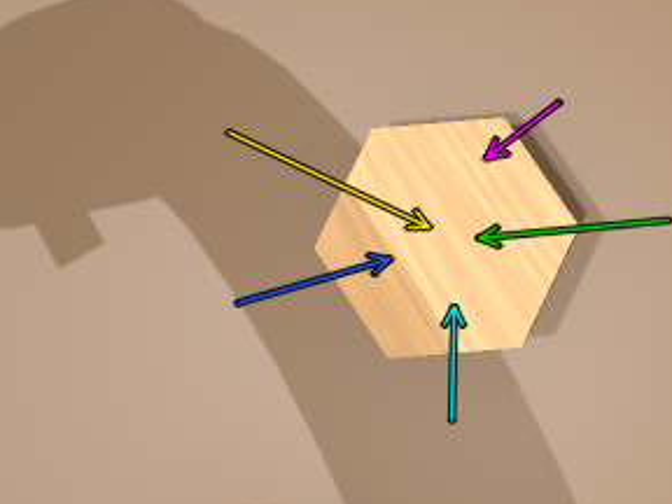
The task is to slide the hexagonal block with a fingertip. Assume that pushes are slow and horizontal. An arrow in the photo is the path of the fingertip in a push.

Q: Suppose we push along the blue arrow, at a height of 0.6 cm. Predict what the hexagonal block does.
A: It slides along with almost no turn.
